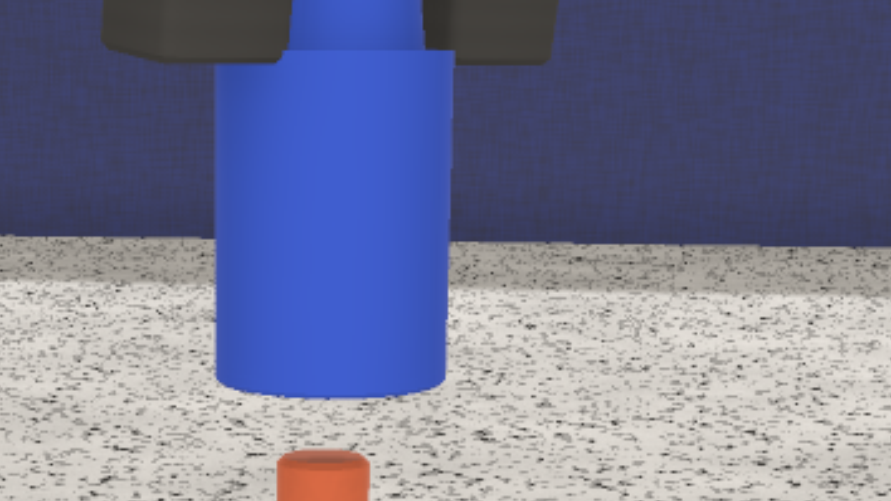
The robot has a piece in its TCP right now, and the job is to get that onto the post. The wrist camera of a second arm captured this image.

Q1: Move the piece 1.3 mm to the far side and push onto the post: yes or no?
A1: Yes. It's already straight, so go ahead.
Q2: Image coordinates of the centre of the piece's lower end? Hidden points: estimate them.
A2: x=329, y=380
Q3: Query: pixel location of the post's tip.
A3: x=323, y=456
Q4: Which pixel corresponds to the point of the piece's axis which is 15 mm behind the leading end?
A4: x=332, y=156
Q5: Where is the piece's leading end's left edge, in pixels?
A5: x=215, y=379
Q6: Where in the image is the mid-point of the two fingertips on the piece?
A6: x=335, y=56
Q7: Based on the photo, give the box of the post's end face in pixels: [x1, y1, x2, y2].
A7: [283, 449, 363, 463]
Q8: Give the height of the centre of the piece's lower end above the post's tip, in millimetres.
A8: 5.4 mm
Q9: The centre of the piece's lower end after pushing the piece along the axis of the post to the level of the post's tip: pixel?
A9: x=329, y=459
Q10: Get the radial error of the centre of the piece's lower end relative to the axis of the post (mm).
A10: 1.3 mm
